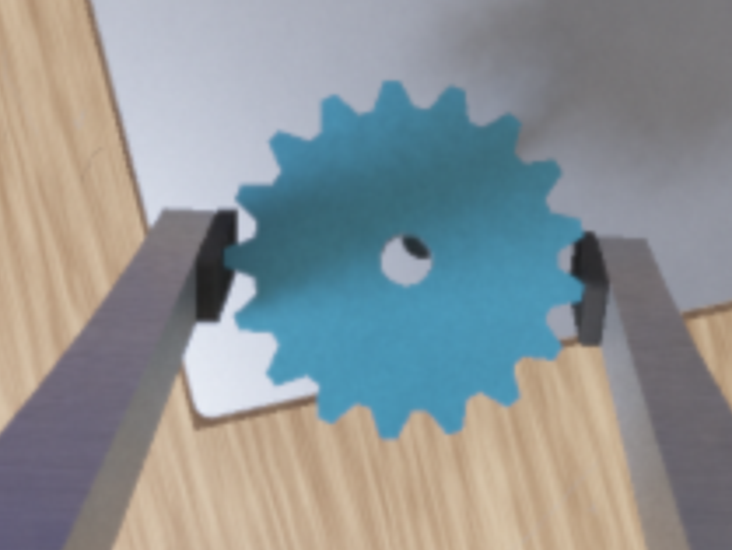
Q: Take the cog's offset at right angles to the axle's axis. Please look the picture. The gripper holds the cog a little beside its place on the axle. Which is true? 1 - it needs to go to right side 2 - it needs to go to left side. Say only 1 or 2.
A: 1

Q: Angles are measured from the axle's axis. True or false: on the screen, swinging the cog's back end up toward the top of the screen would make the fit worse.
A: True

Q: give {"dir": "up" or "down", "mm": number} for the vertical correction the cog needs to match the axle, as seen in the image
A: {"dir": "up", "mm": 2.1}
